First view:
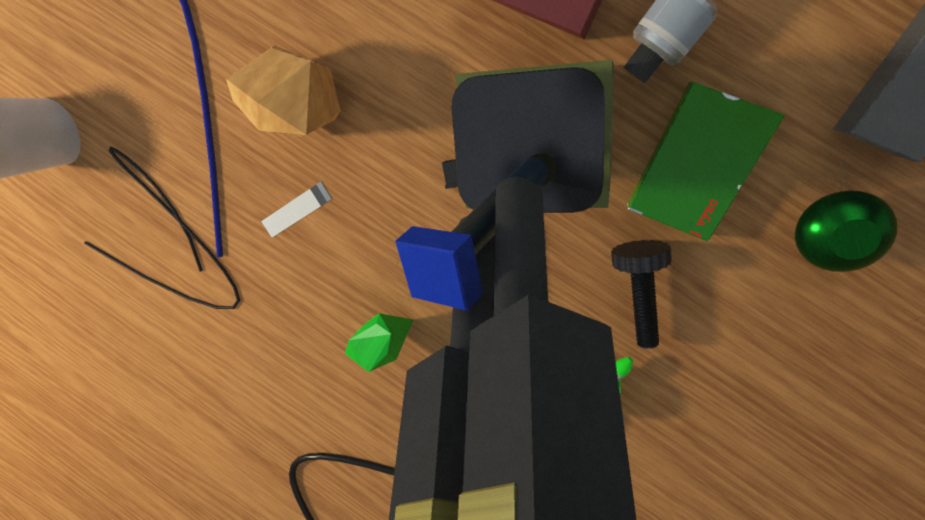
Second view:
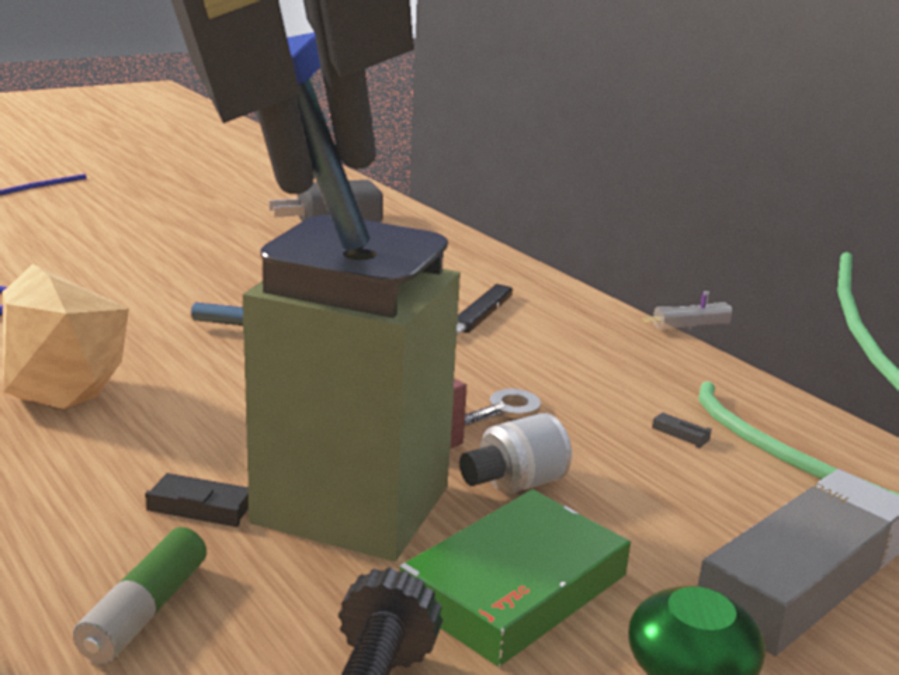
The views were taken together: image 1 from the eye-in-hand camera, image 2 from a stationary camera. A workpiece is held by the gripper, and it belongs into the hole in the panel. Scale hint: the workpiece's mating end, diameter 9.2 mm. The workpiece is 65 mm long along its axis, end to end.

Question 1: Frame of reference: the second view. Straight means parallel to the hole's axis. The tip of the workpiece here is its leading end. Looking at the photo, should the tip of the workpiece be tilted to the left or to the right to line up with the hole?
To the left.
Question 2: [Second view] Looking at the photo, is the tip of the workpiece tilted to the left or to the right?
To the right.
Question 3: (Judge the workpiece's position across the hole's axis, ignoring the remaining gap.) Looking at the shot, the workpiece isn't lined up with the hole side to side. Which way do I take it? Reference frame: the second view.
Right
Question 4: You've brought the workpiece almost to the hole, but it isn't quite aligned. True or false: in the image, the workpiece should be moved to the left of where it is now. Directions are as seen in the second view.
False
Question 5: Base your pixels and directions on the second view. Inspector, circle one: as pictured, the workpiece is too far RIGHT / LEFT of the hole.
Left
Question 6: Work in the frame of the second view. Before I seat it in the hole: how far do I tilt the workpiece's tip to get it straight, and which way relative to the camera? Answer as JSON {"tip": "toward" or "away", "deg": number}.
{"tip": "toward", "deg": 7.2}
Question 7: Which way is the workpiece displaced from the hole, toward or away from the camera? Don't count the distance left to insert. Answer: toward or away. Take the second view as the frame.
away
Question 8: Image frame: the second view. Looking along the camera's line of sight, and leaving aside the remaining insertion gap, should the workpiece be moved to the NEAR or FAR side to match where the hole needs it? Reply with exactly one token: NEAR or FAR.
NEAR
